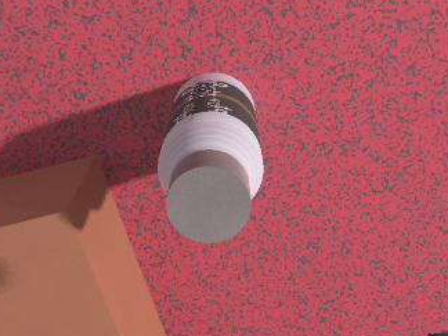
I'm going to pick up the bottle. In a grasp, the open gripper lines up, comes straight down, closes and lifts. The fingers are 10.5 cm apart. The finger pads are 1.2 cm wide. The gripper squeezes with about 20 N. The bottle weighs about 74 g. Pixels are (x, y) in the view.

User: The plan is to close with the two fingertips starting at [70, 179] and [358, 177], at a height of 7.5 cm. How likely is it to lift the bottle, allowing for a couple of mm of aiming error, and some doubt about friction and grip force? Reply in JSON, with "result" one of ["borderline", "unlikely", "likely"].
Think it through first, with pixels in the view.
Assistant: Way in: clear.
The fingers overlap it by 2.4 cm from their tips.
Width at the pads: 3.3 cm
Once gripped, the pads press on it about 25° from head-on.
Weight: about 74 g
Center of mass: [211, 146], 0.1 cm horizontally from the middle of where it's gripped
The pads can hold that.
Answer: {"result": "likely"}
